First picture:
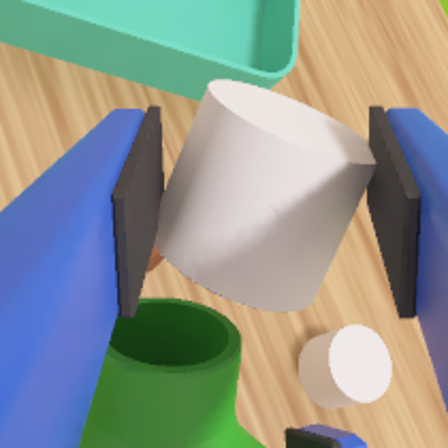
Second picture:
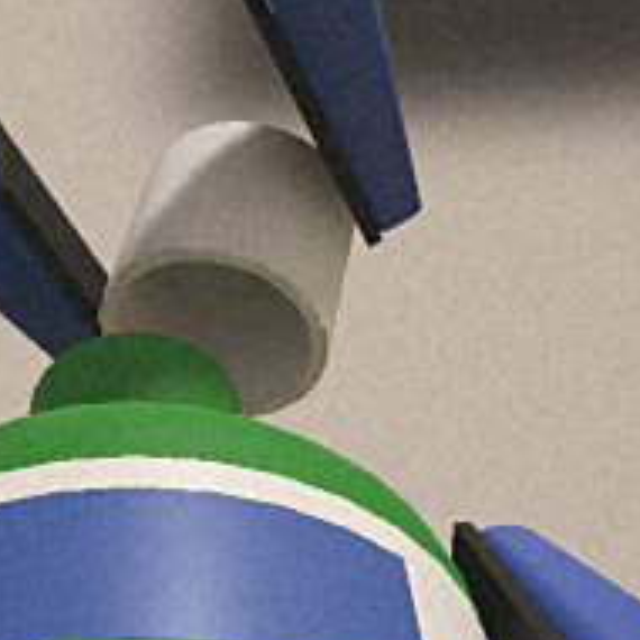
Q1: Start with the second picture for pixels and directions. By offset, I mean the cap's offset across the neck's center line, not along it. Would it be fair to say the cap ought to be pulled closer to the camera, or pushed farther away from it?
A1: pushed
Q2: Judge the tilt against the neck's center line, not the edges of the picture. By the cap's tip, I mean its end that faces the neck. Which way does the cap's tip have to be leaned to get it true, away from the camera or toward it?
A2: Toward
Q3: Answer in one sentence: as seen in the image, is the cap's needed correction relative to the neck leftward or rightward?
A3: Its needed correction is leftward.
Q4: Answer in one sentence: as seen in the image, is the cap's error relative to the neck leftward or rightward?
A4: Its error is rightward.
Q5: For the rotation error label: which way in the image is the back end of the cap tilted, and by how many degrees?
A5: Right, 14°
